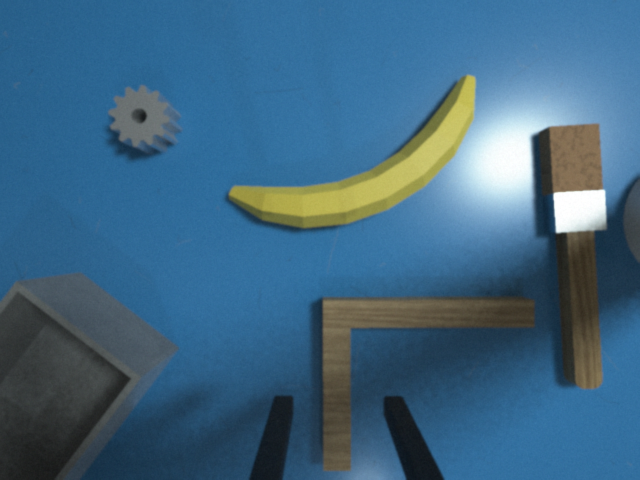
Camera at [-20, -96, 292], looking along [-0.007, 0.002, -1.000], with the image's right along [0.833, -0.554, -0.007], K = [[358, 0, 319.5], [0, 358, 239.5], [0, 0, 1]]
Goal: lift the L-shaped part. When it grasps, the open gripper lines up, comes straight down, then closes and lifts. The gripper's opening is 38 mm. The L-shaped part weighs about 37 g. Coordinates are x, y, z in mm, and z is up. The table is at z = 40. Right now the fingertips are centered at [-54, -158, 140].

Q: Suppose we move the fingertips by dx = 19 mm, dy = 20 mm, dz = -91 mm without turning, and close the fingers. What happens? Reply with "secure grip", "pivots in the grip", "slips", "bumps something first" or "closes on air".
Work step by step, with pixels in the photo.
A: Open fingertips: [311, 303] and [367, 303]
Their height above the table: 8 mm
Way in: a finger hits the L-shaped part at [378, 309].
Answer: bumps something first
